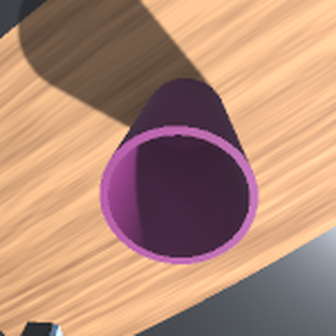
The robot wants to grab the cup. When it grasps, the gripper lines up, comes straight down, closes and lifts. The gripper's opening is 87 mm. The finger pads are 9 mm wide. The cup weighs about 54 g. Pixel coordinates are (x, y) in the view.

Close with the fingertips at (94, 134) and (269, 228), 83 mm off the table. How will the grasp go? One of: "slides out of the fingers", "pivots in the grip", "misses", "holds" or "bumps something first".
holds
